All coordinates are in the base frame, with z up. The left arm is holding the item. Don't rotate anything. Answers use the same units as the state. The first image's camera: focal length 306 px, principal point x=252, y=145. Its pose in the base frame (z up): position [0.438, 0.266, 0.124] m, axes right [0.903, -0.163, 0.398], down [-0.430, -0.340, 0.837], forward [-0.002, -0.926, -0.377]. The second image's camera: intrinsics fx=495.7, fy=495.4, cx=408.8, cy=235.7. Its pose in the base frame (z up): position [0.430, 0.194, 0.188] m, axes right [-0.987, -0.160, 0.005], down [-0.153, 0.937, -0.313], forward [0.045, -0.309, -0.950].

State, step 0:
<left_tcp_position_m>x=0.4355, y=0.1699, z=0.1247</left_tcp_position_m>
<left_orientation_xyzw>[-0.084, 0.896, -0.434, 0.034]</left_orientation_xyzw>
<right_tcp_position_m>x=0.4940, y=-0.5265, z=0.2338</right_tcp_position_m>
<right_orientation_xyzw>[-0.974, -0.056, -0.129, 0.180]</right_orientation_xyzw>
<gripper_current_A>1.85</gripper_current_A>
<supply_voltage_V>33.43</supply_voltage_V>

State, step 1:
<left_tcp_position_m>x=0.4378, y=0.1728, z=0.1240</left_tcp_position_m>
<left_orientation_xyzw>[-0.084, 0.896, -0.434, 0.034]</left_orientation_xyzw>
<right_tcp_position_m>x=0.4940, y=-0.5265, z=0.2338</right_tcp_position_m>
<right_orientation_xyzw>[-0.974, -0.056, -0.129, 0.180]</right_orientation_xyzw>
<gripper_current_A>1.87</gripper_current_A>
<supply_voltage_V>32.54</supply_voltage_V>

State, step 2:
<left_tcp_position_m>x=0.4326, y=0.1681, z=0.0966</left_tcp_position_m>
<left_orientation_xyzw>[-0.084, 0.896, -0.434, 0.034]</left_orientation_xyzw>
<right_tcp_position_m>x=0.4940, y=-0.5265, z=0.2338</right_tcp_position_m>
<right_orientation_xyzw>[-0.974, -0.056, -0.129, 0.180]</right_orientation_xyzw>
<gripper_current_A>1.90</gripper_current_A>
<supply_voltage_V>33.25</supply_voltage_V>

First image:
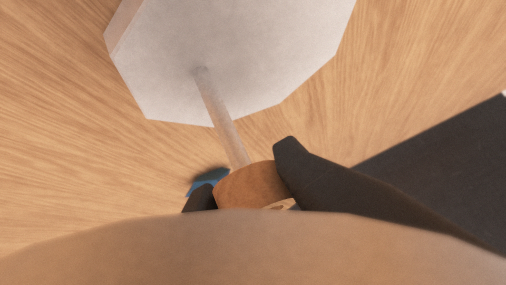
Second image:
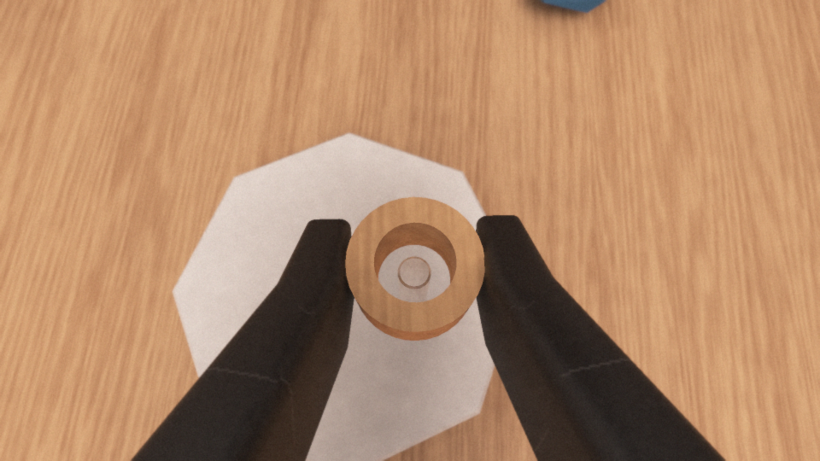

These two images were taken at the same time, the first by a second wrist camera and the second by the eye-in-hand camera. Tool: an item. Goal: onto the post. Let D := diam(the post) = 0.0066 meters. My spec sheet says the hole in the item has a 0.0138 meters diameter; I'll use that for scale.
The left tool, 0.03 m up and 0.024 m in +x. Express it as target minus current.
x=0.0240, y=0.0000, z=0.0300
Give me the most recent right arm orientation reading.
[-0.974, -0.056, -0.129, 0.180]
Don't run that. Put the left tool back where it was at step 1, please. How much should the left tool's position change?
x=0.0052, y=0.0047, z=0.0274
